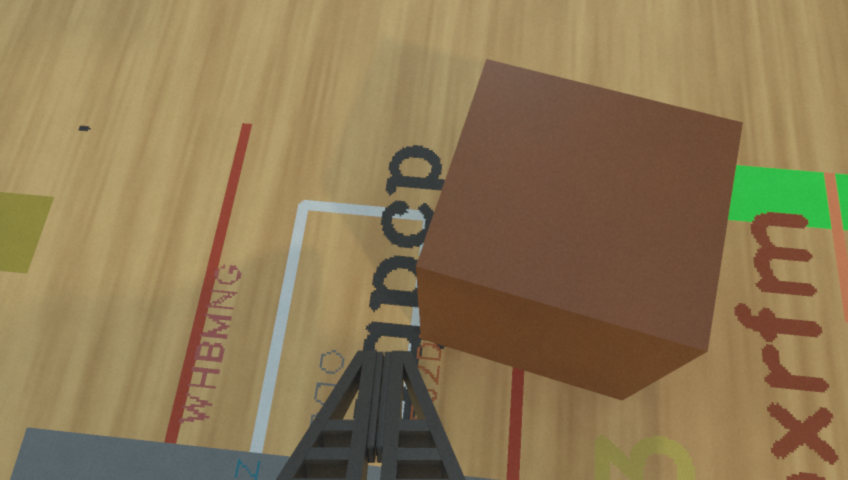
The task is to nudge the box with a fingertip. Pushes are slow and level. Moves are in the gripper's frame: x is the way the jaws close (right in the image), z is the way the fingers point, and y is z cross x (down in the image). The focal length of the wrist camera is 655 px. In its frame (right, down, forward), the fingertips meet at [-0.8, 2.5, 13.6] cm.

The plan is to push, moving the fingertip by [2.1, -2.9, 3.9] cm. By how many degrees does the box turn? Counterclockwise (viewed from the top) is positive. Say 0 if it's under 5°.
-35

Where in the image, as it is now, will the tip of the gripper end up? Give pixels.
[480, 152]

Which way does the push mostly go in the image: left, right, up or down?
up

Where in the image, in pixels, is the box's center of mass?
[560, 245]
